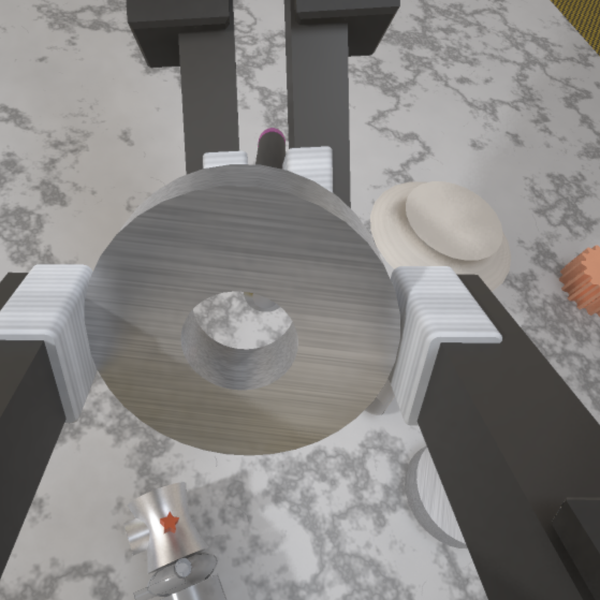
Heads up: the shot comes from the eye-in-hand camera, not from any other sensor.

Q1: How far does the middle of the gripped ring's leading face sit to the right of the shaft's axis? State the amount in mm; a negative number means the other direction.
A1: -4.0
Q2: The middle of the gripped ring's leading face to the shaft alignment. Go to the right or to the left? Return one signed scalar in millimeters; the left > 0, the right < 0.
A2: -4.0
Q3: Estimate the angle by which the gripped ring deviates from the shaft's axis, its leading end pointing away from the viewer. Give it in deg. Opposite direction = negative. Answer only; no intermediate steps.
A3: 0
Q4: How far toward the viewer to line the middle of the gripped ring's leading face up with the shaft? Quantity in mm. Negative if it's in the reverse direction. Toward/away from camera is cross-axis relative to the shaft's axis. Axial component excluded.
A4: 0.3
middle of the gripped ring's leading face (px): (243, 306)
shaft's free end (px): (265, 296)
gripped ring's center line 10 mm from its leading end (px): (240, 334)
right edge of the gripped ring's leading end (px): (382, 317)
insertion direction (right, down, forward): [0.07, -0.54, 0.84]
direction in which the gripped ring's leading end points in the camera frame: [0.07, -0.54, 0.84]
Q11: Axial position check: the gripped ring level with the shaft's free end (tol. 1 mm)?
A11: no
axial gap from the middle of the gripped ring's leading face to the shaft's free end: 3.8 mm
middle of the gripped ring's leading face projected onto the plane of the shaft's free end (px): (244, 296)
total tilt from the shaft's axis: 0°
